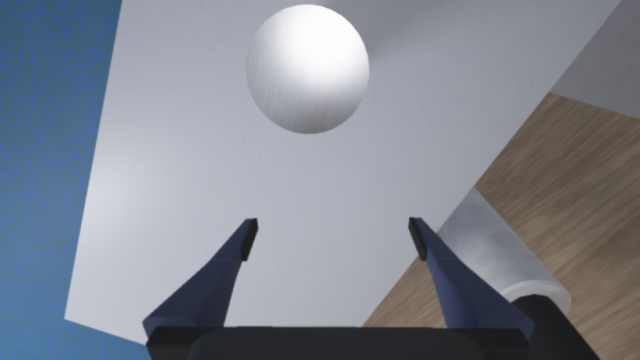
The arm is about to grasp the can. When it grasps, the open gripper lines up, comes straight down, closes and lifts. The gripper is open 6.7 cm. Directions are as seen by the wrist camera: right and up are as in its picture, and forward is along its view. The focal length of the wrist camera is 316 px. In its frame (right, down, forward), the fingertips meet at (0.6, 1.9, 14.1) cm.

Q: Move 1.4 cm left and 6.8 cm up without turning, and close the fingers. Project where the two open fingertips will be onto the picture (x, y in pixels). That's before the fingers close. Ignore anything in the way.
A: (227, 72) and (377, 68)

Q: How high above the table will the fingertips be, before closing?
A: 12.8 cm

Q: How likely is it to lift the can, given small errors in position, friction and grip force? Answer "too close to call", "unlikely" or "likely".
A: likely
